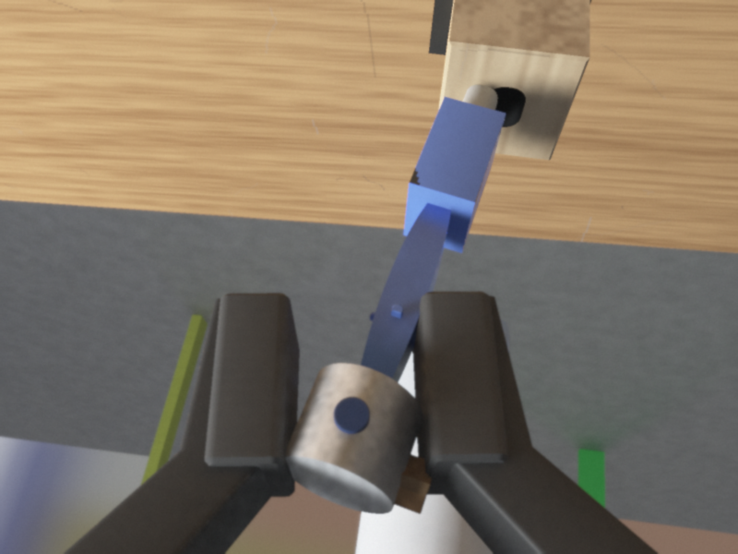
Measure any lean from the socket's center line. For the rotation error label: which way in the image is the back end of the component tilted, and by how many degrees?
Left, 11°

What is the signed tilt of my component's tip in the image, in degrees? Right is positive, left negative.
11°

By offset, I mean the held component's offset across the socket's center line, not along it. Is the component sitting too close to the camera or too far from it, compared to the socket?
Too close

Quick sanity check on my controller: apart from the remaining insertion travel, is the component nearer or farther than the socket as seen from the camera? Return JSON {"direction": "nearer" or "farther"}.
{"direction": "nearer"}

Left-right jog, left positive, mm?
-3.3 mm
